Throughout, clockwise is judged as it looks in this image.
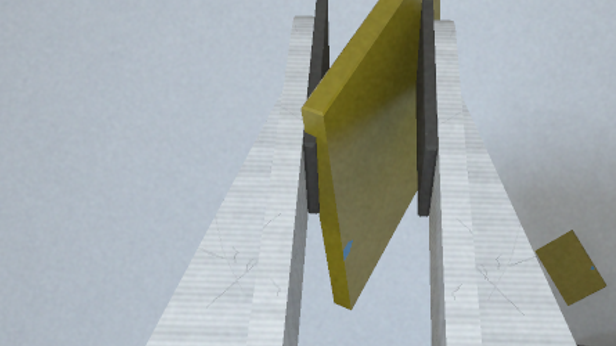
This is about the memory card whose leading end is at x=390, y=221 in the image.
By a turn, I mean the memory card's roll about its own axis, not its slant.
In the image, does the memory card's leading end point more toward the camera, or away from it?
away
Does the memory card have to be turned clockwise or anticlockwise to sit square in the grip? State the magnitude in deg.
anticlockwise, 25.1 deg
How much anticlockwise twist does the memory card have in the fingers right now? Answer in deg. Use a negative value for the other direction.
-25.1
